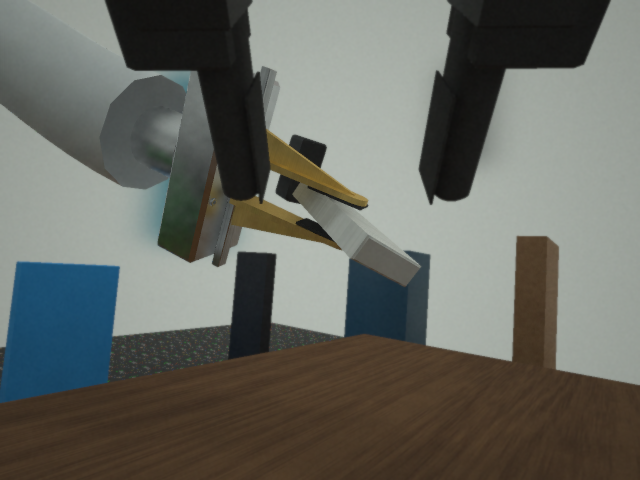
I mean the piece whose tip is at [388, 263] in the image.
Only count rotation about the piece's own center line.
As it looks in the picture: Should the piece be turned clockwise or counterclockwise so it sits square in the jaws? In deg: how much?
counterclockwise, 17°

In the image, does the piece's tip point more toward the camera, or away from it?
toward

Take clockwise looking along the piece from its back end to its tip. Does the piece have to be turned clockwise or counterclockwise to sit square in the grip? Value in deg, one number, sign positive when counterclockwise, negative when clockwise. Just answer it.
-17
